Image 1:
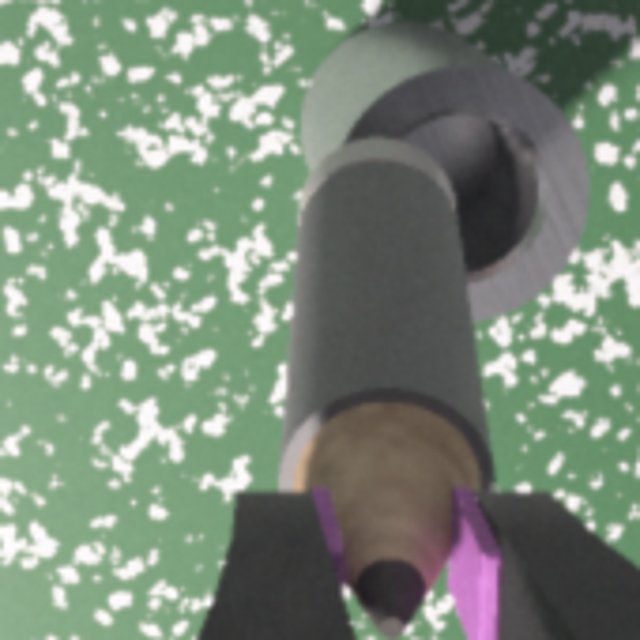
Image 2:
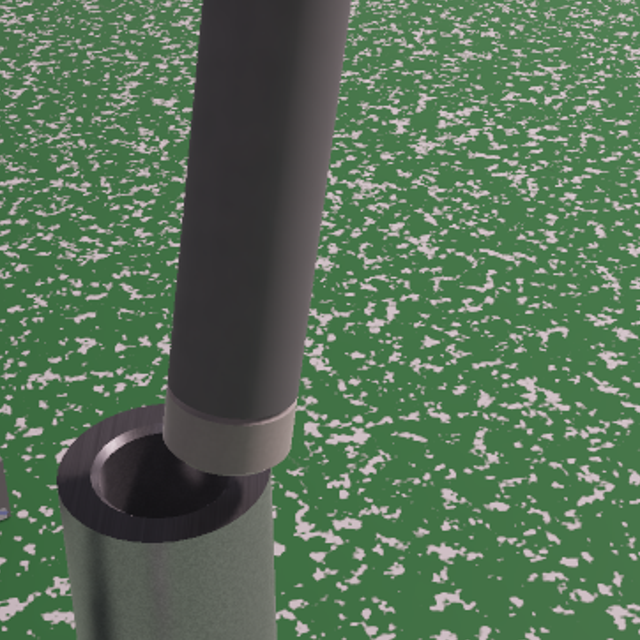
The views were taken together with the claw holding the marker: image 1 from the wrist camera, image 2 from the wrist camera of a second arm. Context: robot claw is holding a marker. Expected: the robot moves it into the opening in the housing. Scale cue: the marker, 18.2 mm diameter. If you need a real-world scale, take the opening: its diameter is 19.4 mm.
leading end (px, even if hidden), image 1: [376, 210]
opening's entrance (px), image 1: [459, 197]
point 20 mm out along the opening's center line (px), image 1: [483, 226]
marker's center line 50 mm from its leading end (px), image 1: [382, 379]
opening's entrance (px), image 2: [164, 468]
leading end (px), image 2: [226, 442]
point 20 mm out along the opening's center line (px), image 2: [155, 355]
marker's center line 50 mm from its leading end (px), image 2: [264, 107]
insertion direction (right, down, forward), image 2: [0.03, 0.89, 0.46]
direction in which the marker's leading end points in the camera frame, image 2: [-0.11, 0.92, 0.37]
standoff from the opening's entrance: 8.2 mm
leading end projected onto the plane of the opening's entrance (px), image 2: [228, 488]
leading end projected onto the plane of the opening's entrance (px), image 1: [370, 198]
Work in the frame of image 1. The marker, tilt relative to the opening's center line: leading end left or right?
right
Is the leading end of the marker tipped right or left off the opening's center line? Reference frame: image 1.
right
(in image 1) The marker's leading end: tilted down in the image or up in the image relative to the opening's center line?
up
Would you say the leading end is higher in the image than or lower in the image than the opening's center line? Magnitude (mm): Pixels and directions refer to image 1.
lower, 0.2 mm
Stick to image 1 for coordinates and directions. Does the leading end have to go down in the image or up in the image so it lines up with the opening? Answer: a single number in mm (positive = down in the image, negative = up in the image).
-0.2
